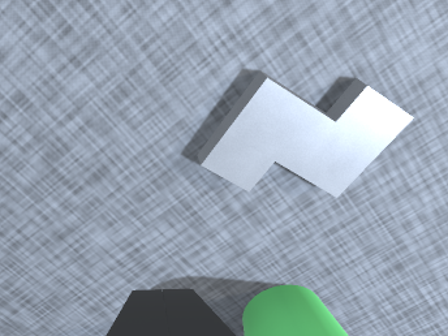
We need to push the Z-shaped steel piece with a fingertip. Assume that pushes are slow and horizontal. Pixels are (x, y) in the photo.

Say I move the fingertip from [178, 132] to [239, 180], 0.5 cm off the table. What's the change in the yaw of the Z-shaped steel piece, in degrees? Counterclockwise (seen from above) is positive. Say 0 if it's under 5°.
29
